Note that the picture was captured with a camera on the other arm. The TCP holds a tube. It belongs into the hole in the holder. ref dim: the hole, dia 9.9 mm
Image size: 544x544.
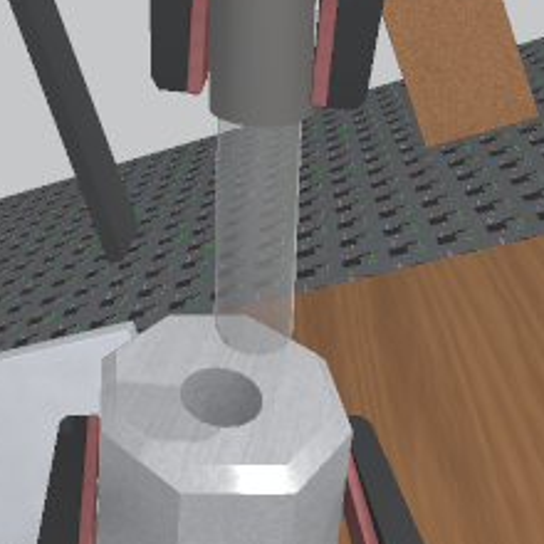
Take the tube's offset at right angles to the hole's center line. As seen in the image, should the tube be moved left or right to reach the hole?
Left

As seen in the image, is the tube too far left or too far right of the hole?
Too far right

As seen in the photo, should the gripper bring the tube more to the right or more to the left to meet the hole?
It should bring it more to the left.

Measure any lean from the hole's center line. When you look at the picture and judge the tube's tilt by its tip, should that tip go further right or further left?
The tip should go further left.

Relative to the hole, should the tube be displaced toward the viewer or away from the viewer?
Away from the viewer

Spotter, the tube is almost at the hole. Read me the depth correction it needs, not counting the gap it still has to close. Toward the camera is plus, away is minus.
-3.0 mm

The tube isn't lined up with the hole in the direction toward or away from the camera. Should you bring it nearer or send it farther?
Farther
